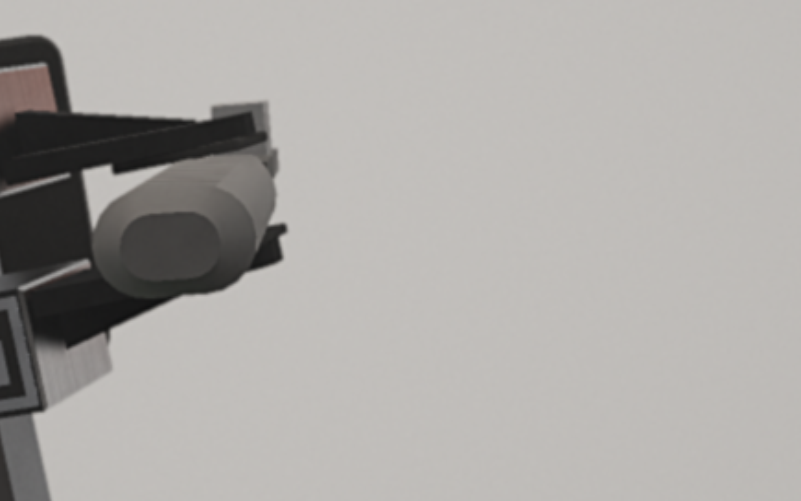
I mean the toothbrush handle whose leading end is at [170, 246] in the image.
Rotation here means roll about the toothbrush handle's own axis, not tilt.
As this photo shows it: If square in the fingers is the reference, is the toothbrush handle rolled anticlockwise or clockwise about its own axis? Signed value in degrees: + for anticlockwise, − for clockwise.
-8
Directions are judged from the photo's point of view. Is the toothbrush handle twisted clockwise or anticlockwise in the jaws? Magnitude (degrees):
Clockwise, 8°
